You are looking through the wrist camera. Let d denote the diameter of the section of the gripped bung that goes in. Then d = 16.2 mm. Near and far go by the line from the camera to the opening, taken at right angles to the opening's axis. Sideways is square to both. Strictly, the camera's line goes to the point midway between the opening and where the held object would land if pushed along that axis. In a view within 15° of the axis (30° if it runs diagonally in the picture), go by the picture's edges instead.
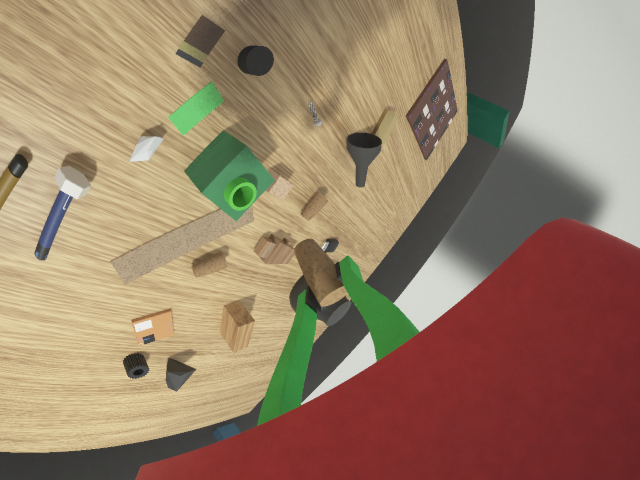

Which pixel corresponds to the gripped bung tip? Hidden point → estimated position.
(304, 246)
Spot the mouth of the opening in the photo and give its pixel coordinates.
(243, 196)
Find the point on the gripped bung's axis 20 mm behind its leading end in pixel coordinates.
(323, 276)
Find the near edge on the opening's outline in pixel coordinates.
(236, 190)
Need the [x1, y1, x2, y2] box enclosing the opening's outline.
[232, 185, 253, 207]
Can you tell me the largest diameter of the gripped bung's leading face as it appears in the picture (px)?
23
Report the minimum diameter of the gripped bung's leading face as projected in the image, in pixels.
12
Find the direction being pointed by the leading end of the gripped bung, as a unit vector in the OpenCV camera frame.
[-0.49, -0.72, 0.49]
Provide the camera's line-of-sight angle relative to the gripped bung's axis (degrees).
60
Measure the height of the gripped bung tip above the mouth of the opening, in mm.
66.5
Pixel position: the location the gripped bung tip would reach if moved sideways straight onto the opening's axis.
(303, 253)
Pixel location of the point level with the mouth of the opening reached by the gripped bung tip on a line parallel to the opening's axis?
(242, 190)
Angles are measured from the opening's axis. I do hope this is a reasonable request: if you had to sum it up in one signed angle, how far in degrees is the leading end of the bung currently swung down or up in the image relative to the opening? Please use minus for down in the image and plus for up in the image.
+14°
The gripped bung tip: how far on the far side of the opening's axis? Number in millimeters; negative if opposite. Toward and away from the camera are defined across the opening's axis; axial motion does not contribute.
-4.2
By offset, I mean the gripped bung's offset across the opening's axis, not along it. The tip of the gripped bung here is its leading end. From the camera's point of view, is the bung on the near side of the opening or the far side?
The near side.
